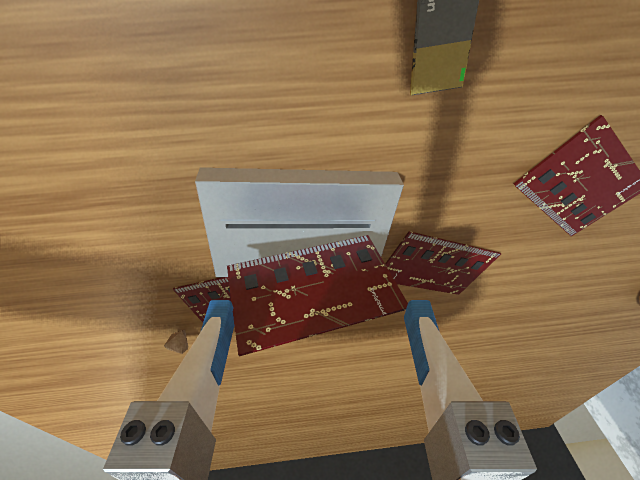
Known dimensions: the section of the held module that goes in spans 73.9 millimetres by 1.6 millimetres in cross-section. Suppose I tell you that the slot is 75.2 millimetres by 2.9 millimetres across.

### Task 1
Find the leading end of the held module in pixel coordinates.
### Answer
(300, 250)
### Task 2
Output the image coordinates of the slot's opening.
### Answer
(300, 226)
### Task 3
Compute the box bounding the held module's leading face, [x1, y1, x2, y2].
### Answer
[229, 235, 365, 266]
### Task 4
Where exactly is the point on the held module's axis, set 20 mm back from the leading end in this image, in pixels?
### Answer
(311, 280)
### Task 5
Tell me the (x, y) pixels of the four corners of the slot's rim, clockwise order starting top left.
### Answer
(226, 224), (370, 224), (369, 228), (226, 228)
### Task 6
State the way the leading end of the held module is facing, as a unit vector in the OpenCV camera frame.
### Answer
[-0.29, -0.69, 0.67]
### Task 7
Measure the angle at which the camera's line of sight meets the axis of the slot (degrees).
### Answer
41.0
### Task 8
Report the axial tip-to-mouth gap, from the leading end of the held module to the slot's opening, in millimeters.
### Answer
10.9
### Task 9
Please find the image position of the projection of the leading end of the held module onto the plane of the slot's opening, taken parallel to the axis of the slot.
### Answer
(299, 235)
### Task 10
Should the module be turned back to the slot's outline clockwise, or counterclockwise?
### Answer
clockwise
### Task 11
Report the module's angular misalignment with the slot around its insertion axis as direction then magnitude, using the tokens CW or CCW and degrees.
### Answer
CCW 4.8
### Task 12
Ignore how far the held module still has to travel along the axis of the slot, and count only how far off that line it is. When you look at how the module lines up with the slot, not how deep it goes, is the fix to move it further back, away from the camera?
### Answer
No
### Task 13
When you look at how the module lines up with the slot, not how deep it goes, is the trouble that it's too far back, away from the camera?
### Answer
Yes
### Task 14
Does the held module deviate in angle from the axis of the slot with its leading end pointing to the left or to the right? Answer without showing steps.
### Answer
Left
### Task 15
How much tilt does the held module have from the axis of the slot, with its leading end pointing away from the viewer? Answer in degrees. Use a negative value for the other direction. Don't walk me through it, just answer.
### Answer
-2.4
